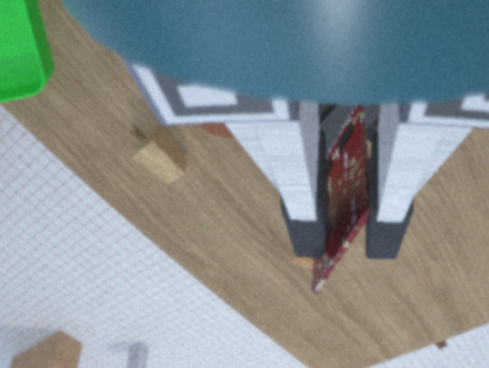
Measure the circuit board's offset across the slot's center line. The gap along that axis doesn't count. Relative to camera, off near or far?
Far
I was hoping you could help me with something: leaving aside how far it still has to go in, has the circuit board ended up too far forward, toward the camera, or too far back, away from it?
back
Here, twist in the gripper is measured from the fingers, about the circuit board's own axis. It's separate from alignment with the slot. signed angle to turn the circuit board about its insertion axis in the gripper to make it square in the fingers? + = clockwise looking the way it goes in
-26°
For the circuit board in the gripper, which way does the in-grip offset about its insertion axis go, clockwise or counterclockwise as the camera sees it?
clockwise
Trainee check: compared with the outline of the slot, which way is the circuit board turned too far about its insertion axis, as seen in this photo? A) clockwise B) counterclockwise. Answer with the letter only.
B
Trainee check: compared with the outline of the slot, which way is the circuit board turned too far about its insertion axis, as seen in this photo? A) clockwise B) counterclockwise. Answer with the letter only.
B
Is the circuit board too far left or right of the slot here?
right
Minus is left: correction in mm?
-1.7 mm
